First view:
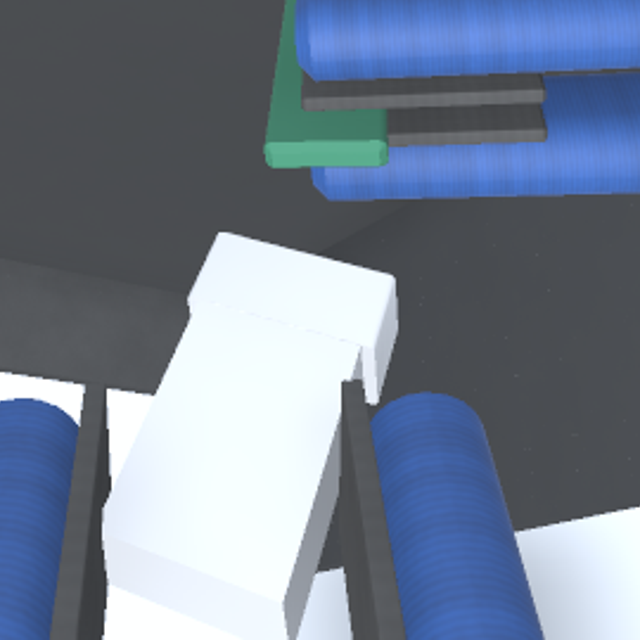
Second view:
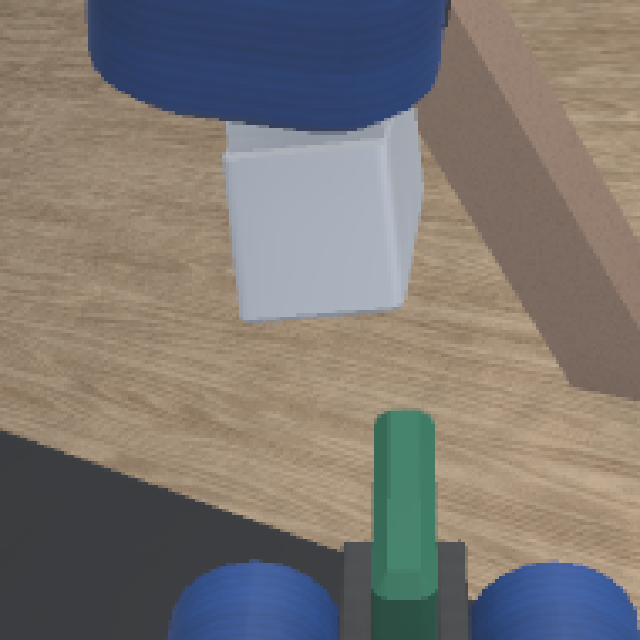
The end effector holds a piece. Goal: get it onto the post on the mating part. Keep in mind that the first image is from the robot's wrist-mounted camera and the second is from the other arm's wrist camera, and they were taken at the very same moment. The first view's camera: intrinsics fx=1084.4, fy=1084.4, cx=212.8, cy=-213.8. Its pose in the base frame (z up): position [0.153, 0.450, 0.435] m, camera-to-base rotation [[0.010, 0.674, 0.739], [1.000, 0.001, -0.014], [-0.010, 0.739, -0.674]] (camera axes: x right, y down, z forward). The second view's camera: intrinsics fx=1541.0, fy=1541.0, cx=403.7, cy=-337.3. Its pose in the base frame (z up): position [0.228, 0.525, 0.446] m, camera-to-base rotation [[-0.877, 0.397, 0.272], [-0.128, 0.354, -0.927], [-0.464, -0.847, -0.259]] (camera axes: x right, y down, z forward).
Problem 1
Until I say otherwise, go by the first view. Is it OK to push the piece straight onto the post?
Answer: No. Tilt the piece's rear end 13.9° right and 8.9° towards the camera, pivoting on its leading end. Turn it 3.1° counterclockwise, as seen from its rear end. Move the piece 0.1 cm right and 0.4 cm towards the camera. Then push it straight on.
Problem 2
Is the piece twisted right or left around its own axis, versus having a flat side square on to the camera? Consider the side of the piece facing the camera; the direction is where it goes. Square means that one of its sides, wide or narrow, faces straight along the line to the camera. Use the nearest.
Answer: Left
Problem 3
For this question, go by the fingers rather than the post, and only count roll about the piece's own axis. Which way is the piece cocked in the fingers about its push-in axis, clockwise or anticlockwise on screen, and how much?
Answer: anticlockwise, 6.1°
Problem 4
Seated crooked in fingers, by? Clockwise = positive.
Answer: -6.1°
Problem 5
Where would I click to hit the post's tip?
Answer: (325, 159)
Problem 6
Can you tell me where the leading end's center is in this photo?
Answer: (307, 278)
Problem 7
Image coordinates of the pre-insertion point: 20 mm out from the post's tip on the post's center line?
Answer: (316, 301)
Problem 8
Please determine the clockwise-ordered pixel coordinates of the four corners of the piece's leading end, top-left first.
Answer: (218, 228), (396, 273), (398, 330), (227, 282)
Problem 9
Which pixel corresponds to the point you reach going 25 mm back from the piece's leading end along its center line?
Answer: (214, 529)
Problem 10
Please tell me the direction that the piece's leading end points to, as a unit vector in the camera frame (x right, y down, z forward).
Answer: [0.38, -0.46, 0.81]
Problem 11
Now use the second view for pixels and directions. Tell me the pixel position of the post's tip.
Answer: (404, 484)
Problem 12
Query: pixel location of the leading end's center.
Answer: (341, 252)
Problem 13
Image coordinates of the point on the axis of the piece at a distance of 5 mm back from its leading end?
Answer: (331, 160)
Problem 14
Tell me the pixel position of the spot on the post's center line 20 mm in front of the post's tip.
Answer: (404, 165)
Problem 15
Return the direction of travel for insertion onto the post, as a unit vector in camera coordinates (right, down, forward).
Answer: [0.00, 0.97, 0.23]
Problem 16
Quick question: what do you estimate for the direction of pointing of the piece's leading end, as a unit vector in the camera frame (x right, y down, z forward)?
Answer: [0.11, 0.99, -0.03]
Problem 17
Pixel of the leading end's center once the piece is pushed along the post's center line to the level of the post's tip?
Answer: (344, 463)
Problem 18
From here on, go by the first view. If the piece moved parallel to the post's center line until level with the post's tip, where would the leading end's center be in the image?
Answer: (314, 184)
